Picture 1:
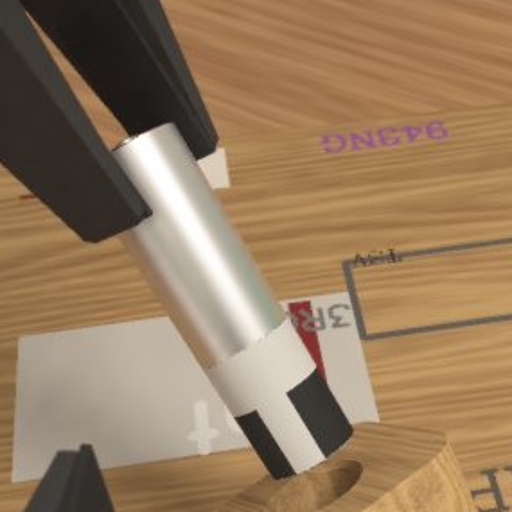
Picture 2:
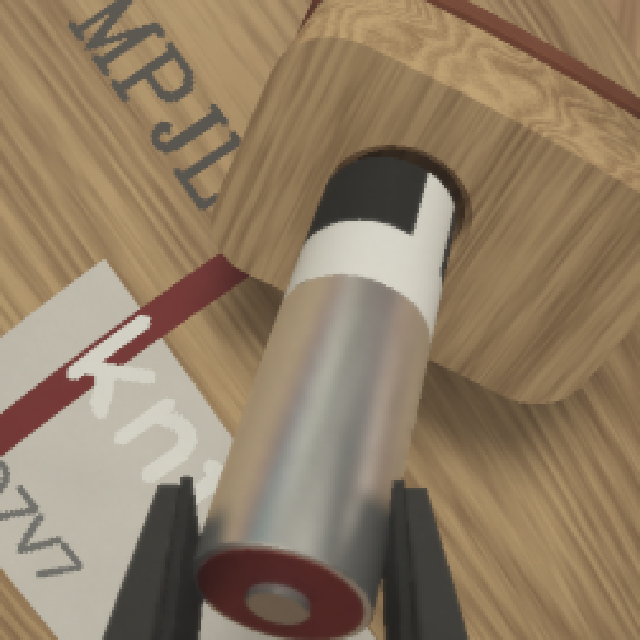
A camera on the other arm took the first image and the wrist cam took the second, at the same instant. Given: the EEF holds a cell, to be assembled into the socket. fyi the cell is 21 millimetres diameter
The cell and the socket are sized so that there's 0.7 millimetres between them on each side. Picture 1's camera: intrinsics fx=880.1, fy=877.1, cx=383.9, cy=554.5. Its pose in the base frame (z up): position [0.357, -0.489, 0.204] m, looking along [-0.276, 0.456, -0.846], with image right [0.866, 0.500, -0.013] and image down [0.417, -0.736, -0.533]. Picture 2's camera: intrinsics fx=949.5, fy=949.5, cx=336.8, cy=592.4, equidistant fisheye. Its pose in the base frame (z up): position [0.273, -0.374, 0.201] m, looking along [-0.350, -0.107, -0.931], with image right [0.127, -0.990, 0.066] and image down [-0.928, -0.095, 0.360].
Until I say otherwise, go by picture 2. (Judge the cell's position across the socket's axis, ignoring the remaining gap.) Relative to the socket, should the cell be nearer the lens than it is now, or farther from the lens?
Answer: Farther
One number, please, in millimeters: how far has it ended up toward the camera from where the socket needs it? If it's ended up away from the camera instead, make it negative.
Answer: +5.0 mm
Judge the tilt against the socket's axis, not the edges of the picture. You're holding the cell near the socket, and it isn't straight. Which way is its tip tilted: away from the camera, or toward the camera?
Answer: toward
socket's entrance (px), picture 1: (313, 489)
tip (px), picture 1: (313, 454)
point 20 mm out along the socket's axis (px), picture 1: (273, 413)
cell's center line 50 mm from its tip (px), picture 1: (185, 246)
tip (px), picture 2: (388, 211)
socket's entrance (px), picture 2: (396, 211)
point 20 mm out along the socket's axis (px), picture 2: (376, 277)
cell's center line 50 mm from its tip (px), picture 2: (318, 457)
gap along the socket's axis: 8.8 mm
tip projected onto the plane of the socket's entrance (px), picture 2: (396, 185)
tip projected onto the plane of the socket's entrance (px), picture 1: (330, 487)
